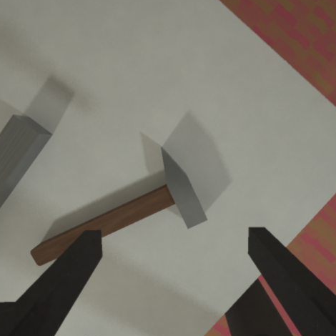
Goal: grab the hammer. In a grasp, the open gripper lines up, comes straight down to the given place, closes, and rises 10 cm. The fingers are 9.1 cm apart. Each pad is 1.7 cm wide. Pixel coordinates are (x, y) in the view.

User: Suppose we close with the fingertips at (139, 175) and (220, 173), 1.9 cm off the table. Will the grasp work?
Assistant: Yes
